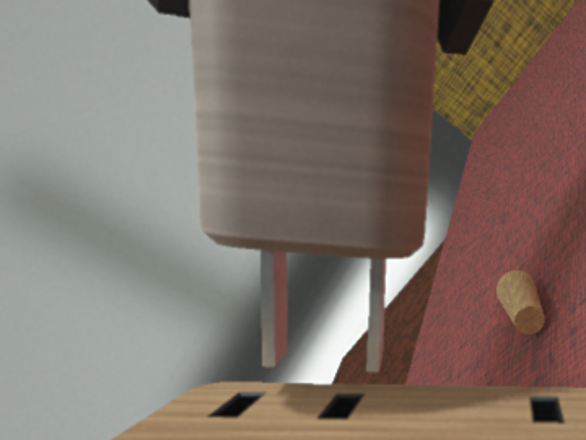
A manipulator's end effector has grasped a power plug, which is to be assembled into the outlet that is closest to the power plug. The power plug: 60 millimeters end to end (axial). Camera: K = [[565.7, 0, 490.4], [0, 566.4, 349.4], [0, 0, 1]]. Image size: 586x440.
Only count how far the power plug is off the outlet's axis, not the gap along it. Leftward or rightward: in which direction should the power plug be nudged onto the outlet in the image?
Leftward

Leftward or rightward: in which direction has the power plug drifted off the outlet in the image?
Rightward

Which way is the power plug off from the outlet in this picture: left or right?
right

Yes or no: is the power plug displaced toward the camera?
No

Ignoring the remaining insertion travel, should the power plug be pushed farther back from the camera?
No.

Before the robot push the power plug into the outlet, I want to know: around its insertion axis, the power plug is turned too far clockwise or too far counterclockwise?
Too far counterclockwise

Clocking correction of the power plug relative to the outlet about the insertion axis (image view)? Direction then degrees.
CW 6.9 deg

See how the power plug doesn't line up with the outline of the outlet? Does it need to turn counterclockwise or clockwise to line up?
clockwise

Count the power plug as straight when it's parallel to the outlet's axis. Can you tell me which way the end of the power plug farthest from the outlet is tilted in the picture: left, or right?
Right

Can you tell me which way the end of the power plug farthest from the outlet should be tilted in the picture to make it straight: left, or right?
Left

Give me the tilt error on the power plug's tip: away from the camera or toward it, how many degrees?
Away from the camera, 1.6°

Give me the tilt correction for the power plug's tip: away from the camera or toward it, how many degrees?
Toward the camera, 1.6°
